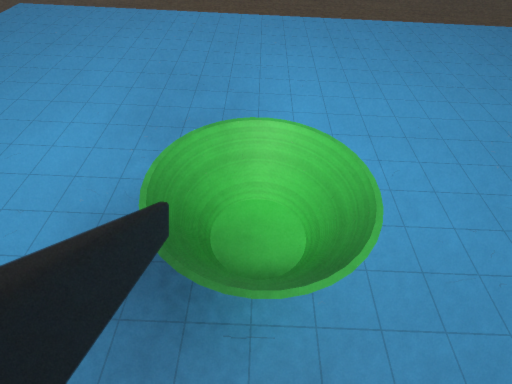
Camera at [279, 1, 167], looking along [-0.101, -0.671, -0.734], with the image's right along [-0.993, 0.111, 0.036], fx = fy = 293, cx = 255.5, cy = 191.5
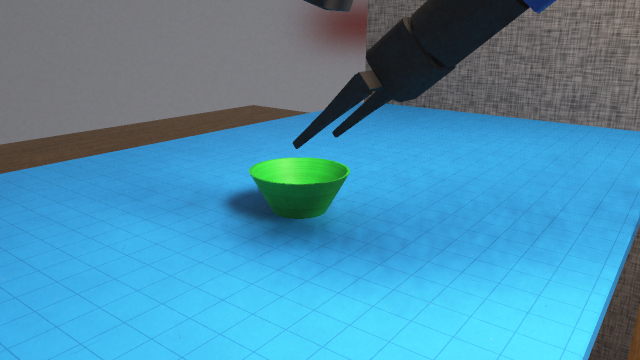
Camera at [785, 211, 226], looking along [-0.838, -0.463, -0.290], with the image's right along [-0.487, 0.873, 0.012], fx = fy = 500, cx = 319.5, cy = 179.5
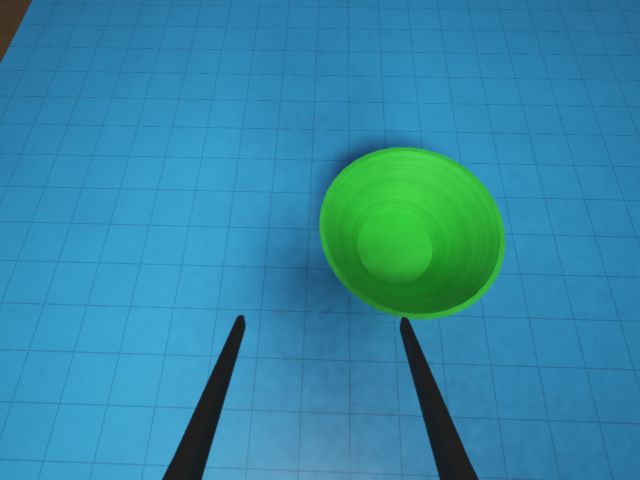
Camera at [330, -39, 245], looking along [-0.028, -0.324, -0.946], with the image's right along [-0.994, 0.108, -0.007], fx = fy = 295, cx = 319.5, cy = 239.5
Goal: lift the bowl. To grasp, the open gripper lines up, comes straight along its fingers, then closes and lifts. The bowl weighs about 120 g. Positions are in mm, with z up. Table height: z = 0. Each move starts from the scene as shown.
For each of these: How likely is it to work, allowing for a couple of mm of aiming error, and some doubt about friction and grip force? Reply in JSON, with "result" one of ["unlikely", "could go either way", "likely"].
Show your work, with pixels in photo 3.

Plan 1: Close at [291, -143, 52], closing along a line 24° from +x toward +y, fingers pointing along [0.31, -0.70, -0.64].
Open fingertips: [319, 208] and [397, 166]
Their height above the table: 52 mm
Way in: a finger hits the bowl at [322, 215].
Answer: {"result": "unlikely"}

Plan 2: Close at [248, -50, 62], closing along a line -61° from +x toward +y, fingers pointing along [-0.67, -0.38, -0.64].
Open fingertips: [417, 263] and [496, 356]
Their height above the table: 62 mm
Way in: clear.
Between the pads: nothing. They close 8 mm to the side of it.
Answer: {"result": "unlikely"}
